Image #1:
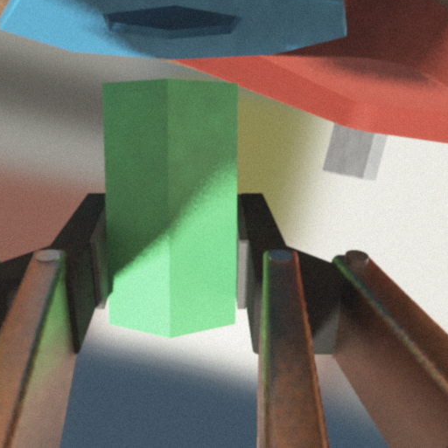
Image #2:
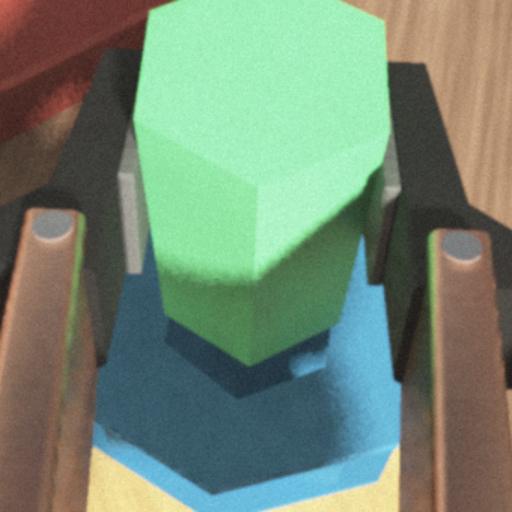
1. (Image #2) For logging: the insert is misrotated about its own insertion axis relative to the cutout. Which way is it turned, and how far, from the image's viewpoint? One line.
counterclockwise 6 degrees

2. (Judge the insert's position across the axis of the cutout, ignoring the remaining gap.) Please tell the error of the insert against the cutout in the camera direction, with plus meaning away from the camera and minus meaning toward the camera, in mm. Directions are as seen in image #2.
+1.0 mm

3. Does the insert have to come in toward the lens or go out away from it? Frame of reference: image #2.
in

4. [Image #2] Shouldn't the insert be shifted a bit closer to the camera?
Yes
